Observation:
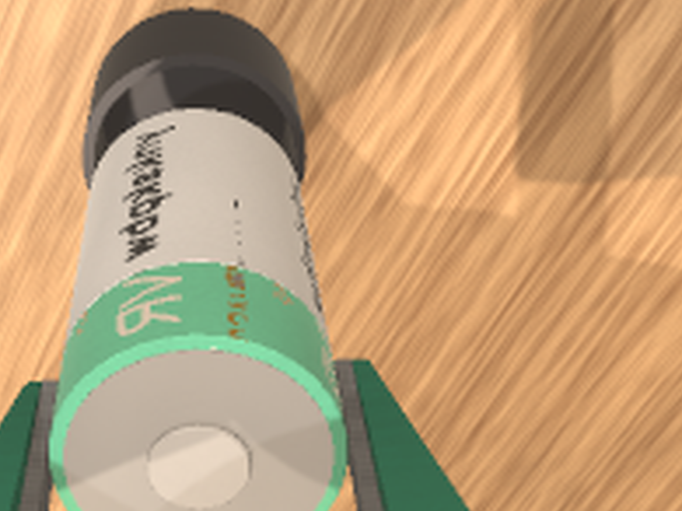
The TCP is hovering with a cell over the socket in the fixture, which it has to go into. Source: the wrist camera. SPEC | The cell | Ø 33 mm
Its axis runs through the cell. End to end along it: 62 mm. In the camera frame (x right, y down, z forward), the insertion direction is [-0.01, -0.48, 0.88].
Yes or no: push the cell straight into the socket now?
Yes. It's lined up and straight, so push it straight in.
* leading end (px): (194,205)
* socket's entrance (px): (194,160)
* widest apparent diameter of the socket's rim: 201 px
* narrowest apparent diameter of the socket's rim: 181 px
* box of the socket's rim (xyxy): [93, 66, 294, 247]
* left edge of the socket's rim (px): (93,161)
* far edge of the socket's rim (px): (195,248)
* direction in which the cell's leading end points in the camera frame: [-0.01, -0.48, 0.88]
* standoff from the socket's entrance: 0.0163 m
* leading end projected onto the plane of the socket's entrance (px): (194,161)
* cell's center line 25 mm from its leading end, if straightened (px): (195,290)
